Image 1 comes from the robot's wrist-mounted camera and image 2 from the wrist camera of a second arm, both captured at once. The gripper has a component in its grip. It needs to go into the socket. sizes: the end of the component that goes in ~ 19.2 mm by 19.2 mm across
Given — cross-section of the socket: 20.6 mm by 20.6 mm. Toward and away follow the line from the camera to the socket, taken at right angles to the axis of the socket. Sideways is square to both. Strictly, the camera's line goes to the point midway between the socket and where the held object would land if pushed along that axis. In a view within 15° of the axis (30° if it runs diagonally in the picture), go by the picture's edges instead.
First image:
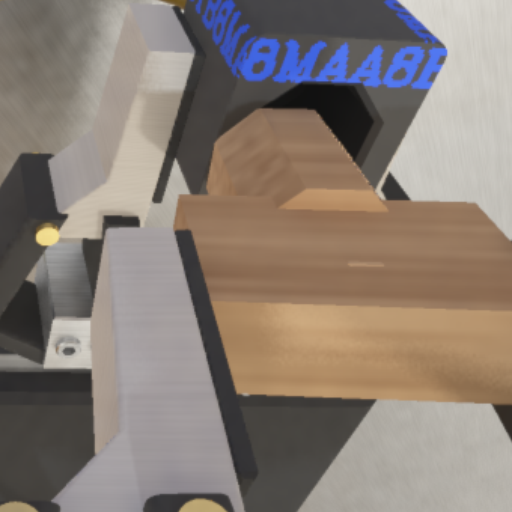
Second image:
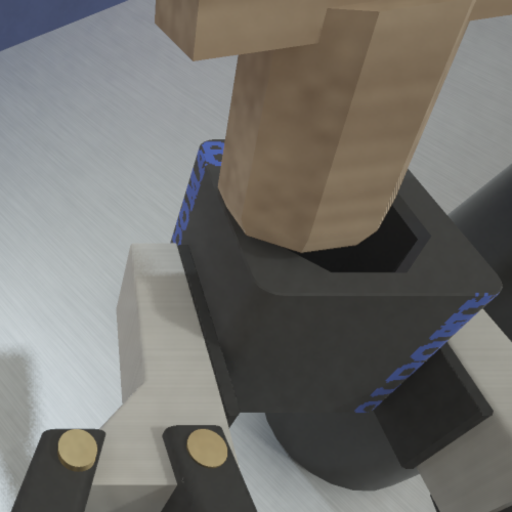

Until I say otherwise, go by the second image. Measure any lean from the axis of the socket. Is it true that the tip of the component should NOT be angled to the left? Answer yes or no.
no

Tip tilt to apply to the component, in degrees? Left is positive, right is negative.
+10°

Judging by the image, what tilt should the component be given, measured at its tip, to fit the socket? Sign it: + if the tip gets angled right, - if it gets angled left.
-10°

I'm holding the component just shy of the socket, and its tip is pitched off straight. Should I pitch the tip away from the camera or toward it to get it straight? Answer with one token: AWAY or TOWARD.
AWAY

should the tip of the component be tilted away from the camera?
yes

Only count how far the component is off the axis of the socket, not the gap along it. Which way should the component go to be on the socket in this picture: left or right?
right

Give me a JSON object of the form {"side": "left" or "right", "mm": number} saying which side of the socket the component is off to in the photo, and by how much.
{"side": "left", "mm": 3.9}

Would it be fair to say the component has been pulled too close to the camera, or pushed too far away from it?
pulled

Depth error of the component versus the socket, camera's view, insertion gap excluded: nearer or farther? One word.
nearer

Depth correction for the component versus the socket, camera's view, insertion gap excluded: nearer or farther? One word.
farther
